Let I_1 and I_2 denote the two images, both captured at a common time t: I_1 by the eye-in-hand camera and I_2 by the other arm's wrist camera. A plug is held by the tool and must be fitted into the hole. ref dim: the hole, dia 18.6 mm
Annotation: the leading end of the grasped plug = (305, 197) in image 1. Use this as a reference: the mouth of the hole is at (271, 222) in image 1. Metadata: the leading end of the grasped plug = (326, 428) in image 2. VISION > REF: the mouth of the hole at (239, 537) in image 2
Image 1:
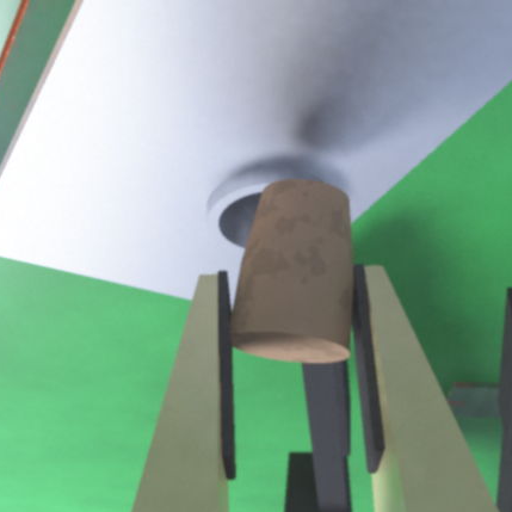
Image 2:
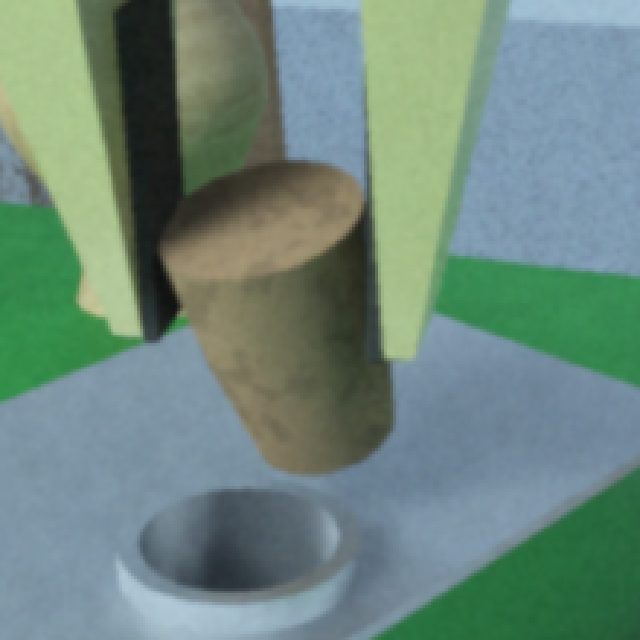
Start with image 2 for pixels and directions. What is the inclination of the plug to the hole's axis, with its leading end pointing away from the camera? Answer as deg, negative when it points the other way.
10
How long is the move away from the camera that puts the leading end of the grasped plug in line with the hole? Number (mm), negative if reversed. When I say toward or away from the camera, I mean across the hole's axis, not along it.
-11.8
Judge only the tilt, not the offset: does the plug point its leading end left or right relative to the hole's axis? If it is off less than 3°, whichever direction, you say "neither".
right
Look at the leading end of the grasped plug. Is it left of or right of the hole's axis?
right
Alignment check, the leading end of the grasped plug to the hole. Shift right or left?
left
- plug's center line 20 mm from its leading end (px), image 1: (291, 319)
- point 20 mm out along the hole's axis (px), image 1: (277, 323)
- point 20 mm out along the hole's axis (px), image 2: (227, 342)
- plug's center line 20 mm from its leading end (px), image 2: (273, 260)
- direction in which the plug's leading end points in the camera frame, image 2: [0.17, 0.70, 0.69]
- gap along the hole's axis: 4.9 mm
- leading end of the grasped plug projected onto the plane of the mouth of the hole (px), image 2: (327, 472)
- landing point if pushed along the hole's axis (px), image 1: (303, 172)
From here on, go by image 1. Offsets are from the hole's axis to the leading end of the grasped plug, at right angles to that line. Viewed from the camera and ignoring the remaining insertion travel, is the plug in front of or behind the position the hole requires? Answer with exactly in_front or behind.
in_front
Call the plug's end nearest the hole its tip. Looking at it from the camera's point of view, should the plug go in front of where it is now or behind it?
behind
